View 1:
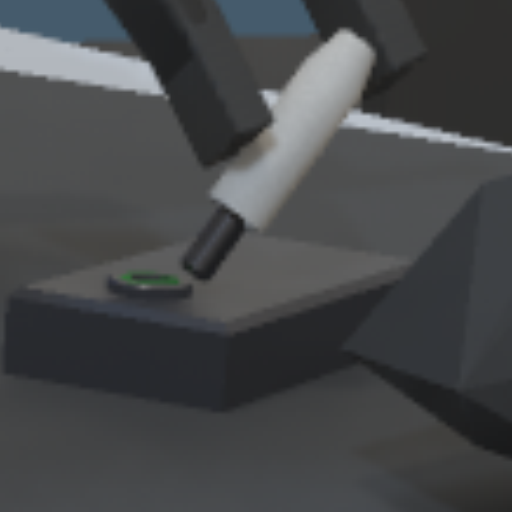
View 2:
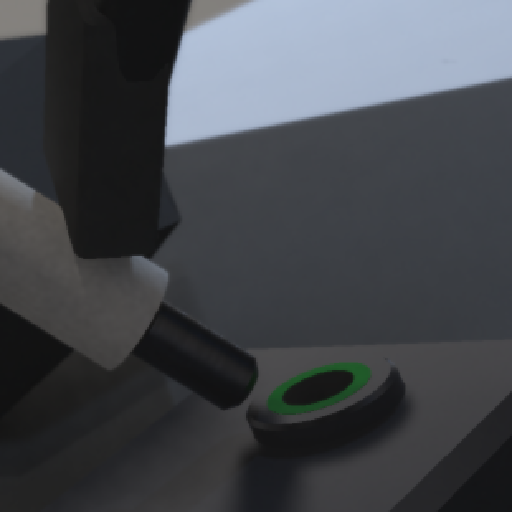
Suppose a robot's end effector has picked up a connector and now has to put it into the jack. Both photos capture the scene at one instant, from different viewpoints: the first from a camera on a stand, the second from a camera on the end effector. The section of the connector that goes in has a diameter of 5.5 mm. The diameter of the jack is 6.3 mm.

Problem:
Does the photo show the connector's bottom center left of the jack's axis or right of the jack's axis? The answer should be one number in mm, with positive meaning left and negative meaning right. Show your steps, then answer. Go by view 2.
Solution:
Bottom at (245, 387), jack at (318, 388)
Gap along the axis ≈ 1.2 mm
Pushed straight in, it lands at (251, 400)
Its miss has a component of 66.0 px left
Scale that way ≈ 11.88 px/mm
Offset = 66.0 / 11.88 = 5.6 mm
Answer: 5.6
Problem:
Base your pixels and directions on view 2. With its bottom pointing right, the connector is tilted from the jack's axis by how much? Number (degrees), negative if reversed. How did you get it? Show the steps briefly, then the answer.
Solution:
Bottom at (245, 387)
20 mm back along its center line: (48, 265)
If it were straight, that would be at (152, 179)
The difference has a component of 129.5 px left
At about 11.46 px/mm, that's 129.5 / 11.46 = 11.3 mm
Its rear end leans asin(11.3 / 20) = 34° that way, so its bottom points right
Answer: 34
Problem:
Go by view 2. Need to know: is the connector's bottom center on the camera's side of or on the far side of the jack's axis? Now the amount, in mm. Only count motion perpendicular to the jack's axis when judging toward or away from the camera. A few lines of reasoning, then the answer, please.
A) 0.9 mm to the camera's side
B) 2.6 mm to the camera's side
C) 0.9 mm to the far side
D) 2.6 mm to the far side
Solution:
View 2: bottom at (245, 387), jack at (318, 388)
View 1: bottom at (191, 274), jack at (150, 278)
Let g be the gap along the axis, d the offset away from view 2's camera, and s the offset to the right in view 2
s ≈ -5.6 mm
In view 2 it looks 2.0 mm out along the axis: 0.94 g + 0.35 d + 0.01 s = 2.0
In view 1 it looks 1.1 mm out along the axis: 0.98 g - 0.17 d - 0.06 s = 1.1
Solving: g = 1.2 mm, d = 2.6 mm
Answer: D
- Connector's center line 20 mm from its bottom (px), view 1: (269, 166)
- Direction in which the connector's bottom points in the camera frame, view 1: [-0.58, 0.80, -0.16]
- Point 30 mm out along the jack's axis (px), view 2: (173, 65)
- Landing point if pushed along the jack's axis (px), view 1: (191, 282)
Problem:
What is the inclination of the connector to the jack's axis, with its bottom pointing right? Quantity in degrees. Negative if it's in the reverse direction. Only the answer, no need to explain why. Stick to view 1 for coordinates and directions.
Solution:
-31
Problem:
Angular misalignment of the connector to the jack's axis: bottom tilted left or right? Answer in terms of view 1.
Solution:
Left
